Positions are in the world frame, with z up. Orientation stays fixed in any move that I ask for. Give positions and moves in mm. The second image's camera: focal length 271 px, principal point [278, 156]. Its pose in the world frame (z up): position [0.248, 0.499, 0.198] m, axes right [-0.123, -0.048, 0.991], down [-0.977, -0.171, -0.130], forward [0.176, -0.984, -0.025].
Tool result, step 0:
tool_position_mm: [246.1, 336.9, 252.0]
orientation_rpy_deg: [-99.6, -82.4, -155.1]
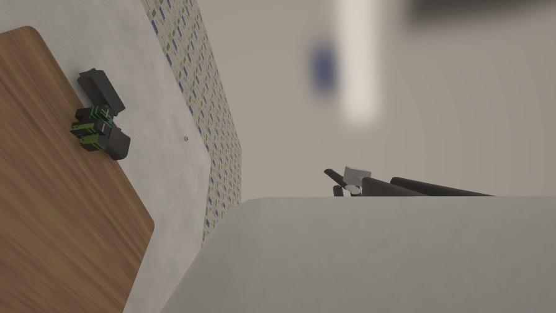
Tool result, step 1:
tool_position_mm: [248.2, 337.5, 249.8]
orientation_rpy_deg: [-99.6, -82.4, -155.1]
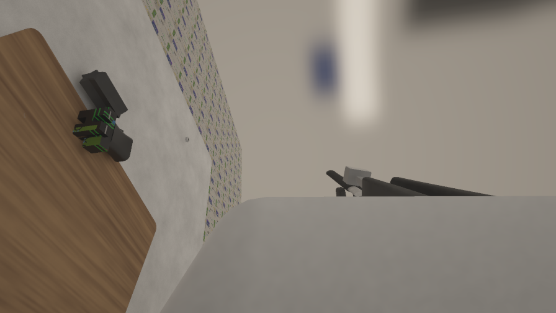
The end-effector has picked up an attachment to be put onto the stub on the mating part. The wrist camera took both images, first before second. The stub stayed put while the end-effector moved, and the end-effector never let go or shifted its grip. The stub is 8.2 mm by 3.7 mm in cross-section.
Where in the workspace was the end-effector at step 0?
[246.1, 336.9, 252.0]
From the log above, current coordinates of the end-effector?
[248.2, 337.5, 249.8]
